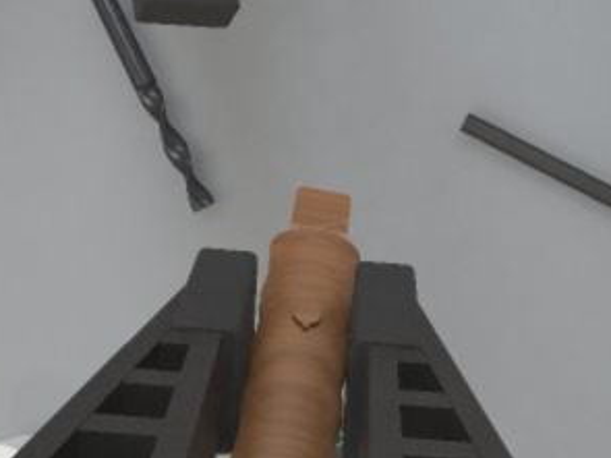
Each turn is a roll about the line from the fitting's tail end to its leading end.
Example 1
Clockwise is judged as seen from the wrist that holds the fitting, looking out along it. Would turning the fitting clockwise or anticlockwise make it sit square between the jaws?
Anticlockwise
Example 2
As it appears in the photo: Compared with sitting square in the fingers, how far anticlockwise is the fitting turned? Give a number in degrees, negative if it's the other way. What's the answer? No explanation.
-5
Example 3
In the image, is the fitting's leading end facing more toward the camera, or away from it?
Away
